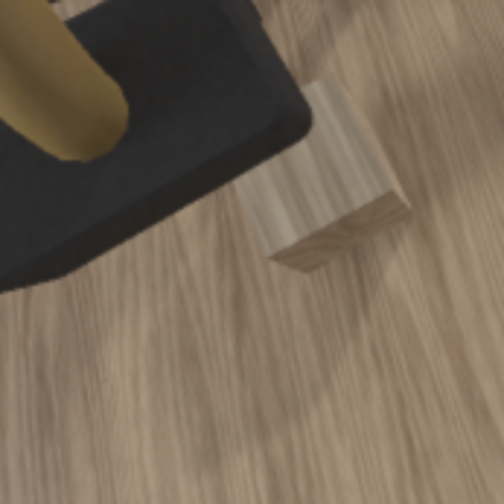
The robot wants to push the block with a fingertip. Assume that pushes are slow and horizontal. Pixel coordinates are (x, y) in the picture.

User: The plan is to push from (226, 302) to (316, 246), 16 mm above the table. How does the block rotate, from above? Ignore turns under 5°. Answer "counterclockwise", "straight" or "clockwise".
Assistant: counterclockwise

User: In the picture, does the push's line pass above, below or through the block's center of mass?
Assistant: Below it

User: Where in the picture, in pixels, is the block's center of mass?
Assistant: (319, 176)

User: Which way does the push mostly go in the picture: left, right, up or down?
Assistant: right
